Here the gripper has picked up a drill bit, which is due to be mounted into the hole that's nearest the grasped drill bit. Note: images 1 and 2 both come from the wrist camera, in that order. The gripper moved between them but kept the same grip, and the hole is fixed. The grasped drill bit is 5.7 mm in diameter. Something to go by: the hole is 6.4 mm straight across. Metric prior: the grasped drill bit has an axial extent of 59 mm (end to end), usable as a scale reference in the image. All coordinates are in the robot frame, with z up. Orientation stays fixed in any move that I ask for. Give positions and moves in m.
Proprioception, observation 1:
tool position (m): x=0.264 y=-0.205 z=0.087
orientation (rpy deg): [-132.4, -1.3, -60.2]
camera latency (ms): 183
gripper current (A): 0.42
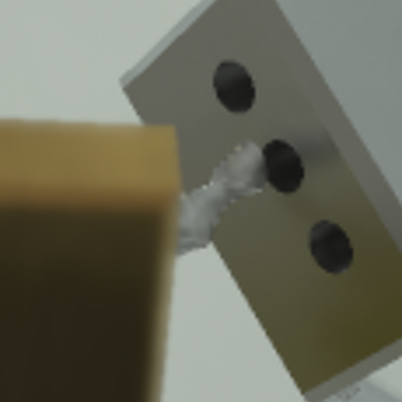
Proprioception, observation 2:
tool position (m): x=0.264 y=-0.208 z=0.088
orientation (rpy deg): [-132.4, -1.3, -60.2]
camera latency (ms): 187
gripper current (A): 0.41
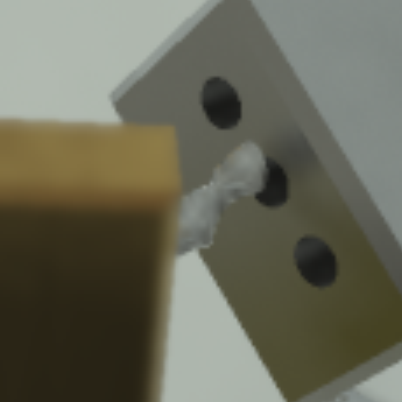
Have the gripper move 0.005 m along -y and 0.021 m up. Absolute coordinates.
x=0.264 y=-0.213 z=0.109
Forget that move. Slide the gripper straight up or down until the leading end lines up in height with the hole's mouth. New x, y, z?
x=0.264 y=-0.208 z=0.085
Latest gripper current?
0.41 A
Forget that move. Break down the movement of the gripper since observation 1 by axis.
x=0.000 y=-0.003 z=0.001
